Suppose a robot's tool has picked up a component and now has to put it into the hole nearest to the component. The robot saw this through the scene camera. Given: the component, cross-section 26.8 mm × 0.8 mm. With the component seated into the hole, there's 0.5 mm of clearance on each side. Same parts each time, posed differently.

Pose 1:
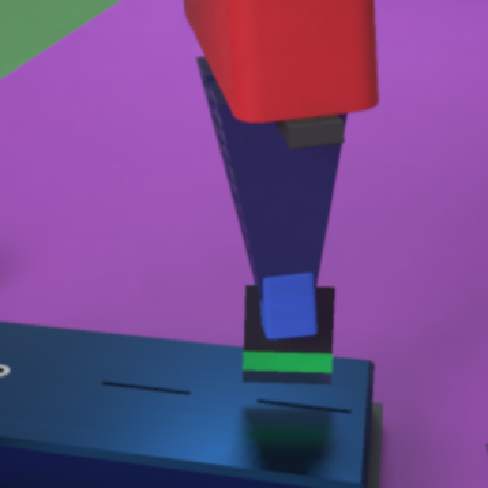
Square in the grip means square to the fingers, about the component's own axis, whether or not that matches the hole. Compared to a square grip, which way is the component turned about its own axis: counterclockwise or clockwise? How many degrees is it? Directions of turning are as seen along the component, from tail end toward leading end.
Clockwise, 5.4°

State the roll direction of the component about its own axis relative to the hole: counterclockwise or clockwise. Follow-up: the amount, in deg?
Counterclockwise, 11.0°

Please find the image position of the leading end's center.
x=286, y=382

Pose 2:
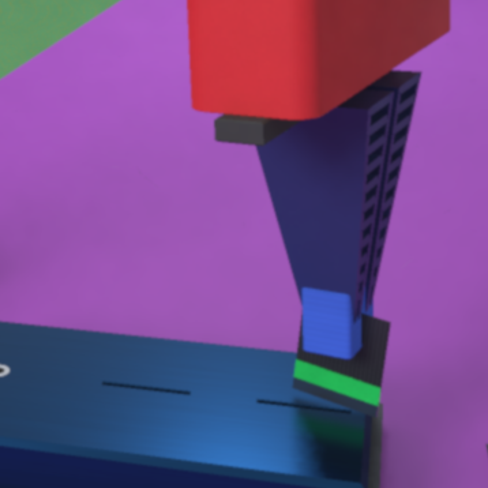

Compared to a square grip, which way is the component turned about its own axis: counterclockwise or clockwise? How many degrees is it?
Clockwise, 0.1°

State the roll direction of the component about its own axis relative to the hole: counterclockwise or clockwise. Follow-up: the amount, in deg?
Clockwise, 17.7°

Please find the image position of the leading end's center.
x=334, y=402

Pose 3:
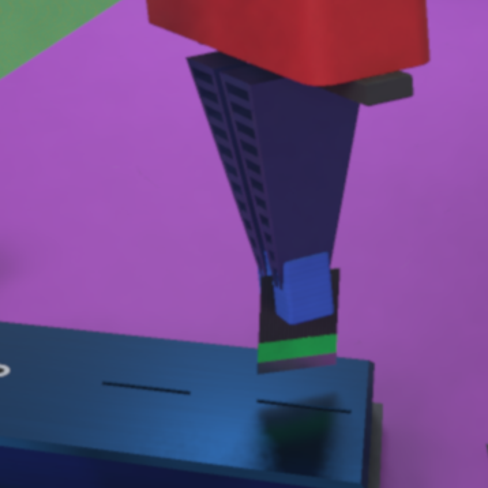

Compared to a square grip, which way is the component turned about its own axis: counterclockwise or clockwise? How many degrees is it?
0.0°

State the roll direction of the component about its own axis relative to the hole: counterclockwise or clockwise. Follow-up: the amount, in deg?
Counterclockwise, 32.3°

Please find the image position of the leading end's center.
x=296, y=368
